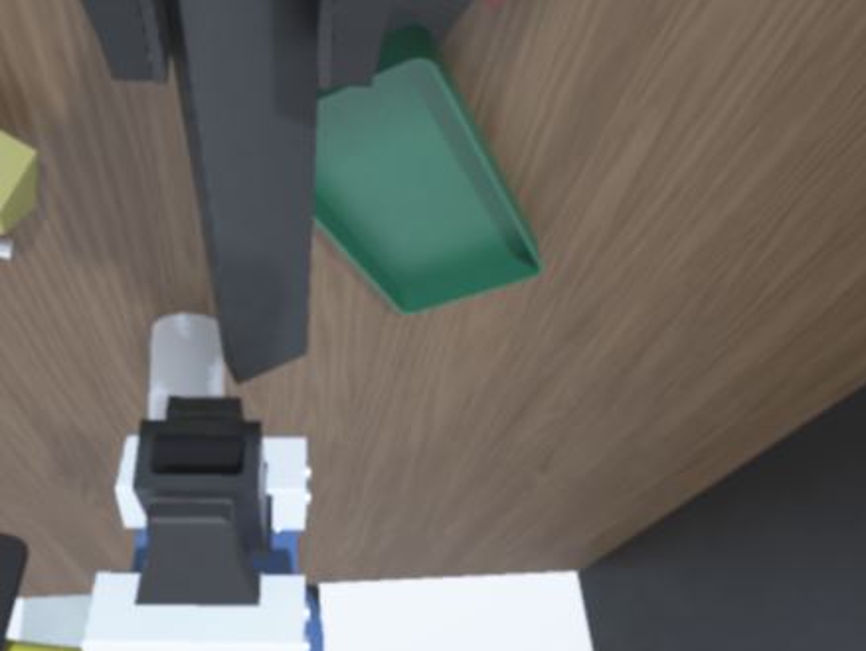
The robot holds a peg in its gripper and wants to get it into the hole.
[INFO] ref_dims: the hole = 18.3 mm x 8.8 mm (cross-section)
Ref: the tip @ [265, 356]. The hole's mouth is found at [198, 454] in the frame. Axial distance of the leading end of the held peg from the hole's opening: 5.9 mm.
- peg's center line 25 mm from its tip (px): [261, 292]
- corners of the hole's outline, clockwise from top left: [153, 433], [245, 434], [243, 475], [149, 474]
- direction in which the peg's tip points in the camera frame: [-0.03, 0.43, 0.90]
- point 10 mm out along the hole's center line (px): [192, 433]
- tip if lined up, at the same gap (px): [194, 442]
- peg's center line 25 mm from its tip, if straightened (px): [261, 285]
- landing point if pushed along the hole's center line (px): [266, 370]
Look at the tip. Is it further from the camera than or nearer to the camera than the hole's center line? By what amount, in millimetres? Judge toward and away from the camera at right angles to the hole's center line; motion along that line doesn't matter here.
16.2 mm further
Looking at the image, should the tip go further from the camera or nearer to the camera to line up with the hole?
nearer
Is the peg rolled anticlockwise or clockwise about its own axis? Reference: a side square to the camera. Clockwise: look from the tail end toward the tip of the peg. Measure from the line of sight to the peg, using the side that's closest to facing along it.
anticlockwise
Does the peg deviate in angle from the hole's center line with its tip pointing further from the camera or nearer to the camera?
further
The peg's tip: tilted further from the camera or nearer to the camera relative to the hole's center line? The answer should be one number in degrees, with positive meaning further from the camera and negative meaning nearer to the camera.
3
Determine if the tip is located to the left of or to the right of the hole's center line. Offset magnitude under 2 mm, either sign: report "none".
right
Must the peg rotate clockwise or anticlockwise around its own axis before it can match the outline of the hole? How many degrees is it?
28° clockwise
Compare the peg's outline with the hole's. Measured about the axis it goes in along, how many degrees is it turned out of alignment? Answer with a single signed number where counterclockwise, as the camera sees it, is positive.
+28 degrees
